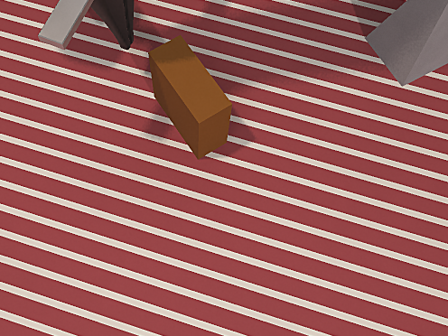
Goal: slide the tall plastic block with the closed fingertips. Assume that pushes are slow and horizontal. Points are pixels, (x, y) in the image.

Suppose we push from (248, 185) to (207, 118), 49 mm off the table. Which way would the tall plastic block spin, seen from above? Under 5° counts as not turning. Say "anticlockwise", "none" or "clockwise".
none

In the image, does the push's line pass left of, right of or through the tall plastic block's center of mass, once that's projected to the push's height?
Through it

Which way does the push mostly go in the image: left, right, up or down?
up
